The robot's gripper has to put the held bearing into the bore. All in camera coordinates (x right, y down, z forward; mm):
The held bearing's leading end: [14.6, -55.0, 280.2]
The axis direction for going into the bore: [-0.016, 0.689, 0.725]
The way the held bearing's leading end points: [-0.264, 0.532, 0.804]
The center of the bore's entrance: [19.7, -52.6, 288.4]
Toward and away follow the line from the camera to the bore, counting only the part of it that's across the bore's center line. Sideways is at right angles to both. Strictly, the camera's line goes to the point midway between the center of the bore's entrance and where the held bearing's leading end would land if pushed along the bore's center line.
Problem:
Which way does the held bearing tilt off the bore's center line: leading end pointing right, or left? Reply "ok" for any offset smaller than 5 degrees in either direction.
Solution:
Left

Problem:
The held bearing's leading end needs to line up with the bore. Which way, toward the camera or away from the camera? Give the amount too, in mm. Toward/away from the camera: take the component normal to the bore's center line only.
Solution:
Away, 4.4 mm

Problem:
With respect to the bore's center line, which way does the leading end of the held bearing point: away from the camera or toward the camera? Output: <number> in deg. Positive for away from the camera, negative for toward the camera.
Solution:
9

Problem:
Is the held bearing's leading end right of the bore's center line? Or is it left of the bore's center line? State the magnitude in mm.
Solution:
Left, 4.8 mm
